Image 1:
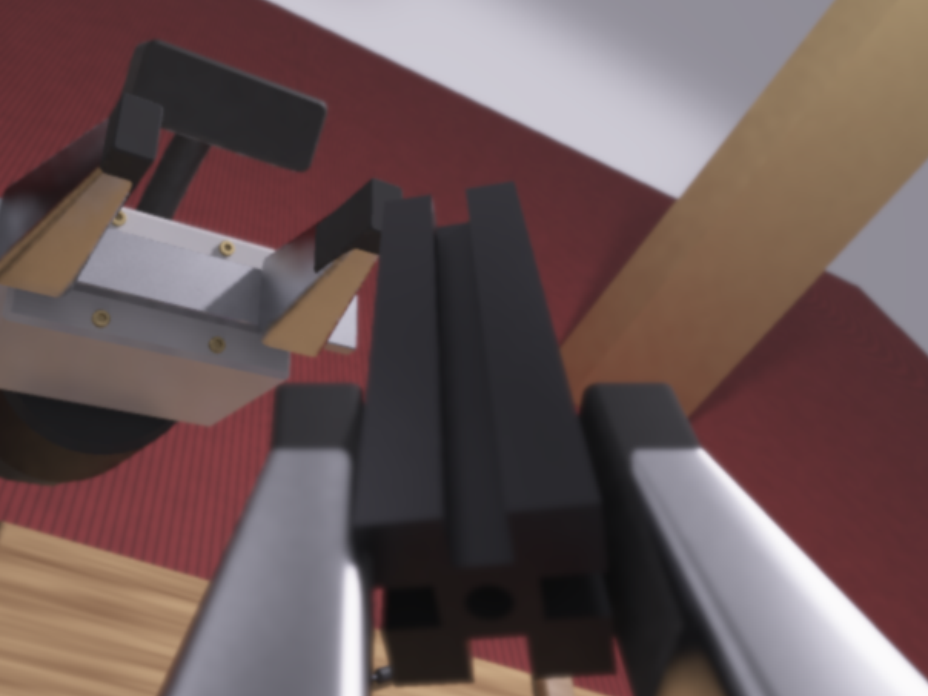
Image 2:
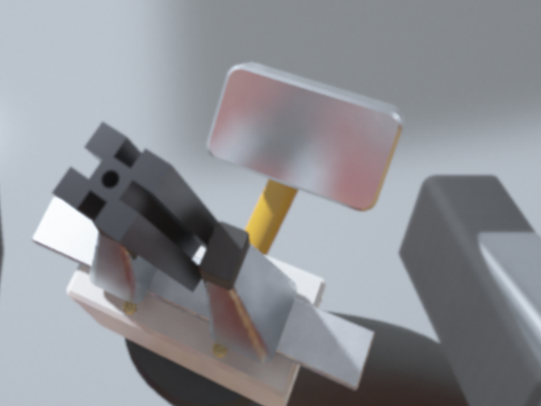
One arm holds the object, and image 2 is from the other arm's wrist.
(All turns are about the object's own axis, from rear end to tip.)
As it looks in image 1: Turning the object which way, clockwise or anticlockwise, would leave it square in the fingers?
clockwise
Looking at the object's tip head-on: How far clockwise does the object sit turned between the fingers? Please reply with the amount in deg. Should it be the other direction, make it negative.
12
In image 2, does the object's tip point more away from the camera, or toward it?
toward
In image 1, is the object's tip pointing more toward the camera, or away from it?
away
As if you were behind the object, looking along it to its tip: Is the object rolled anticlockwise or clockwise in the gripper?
anticlockwise
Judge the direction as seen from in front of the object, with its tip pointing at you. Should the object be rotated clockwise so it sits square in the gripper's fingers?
no
